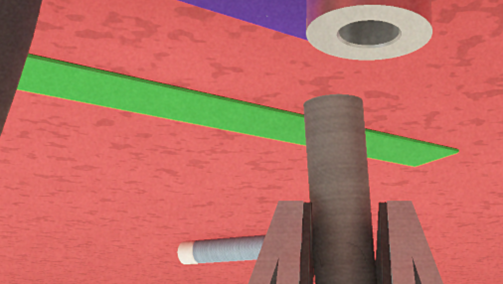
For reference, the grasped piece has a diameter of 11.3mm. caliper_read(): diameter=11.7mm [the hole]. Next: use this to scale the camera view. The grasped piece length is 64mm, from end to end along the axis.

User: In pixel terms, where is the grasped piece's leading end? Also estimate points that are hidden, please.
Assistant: x=333, y=103
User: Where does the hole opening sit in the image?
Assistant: x=369, y=34
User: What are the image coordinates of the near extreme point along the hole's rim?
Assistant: x=369, y=21
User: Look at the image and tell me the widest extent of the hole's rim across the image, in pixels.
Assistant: 60 px
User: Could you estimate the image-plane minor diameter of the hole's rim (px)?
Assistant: 26 px
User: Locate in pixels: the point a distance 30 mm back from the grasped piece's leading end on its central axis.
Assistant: x=344, y=261
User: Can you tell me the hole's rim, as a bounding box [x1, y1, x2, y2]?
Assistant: [339, 21, 399, 47]
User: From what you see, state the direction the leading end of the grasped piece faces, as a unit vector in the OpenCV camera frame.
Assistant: [-0.07, -0.99, 0.14]
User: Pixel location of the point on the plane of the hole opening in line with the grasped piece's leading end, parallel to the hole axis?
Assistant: x=333, y=32
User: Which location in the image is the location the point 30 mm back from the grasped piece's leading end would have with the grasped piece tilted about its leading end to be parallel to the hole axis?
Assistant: x=332, y=260
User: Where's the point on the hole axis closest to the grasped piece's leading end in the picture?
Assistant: x=369, y=105
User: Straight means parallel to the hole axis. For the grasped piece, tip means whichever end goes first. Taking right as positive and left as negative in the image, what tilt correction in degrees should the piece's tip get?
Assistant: 4°
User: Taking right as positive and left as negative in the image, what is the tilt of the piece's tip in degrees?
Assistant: -4°
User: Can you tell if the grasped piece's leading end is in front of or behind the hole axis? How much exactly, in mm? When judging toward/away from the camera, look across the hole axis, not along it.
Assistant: in front, 1.1 mm
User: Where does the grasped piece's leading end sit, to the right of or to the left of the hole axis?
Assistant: left
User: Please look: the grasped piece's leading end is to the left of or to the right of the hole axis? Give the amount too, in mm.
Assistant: left, 6.9 mm
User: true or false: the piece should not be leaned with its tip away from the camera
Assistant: false
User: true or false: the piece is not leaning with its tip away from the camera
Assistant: true
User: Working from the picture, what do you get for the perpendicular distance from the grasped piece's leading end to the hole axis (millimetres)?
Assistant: 7.0 mm
